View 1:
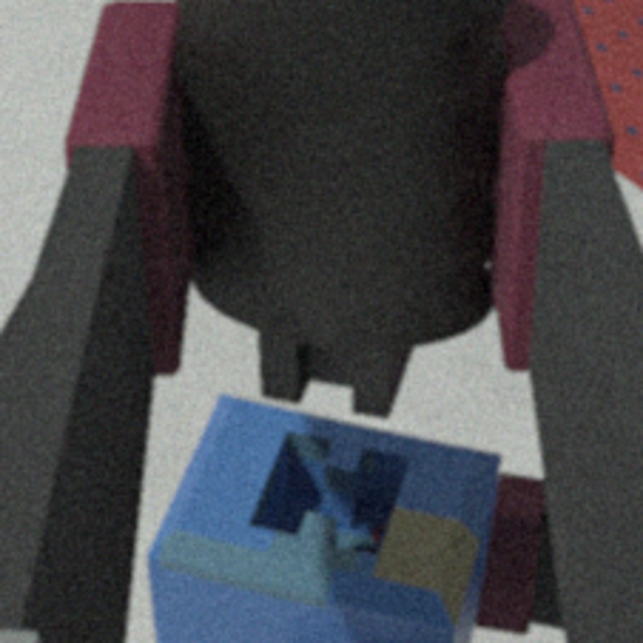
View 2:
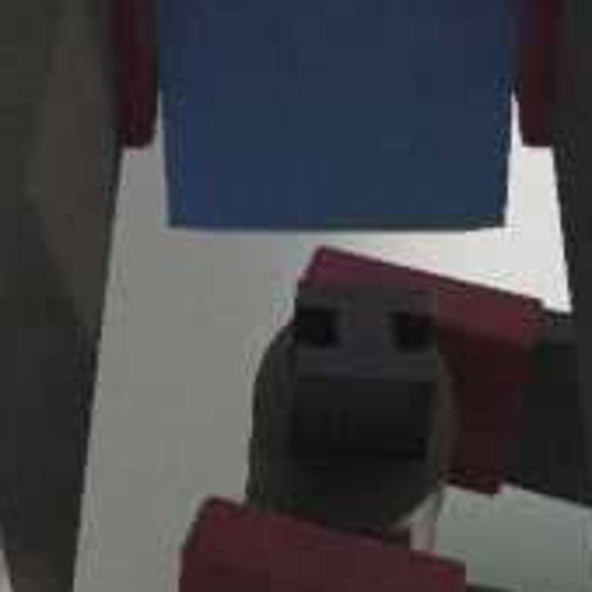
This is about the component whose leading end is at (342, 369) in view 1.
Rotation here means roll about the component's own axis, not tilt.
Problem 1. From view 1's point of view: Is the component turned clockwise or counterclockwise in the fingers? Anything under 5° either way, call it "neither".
Clockwise
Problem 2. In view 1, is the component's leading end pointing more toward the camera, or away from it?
Away
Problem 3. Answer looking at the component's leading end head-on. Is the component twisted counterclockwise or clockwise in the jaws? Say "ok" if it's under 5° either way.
Counterclockwise
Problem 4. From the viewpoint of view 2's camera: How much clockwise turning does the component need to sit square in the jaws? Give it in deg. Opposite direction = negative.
15
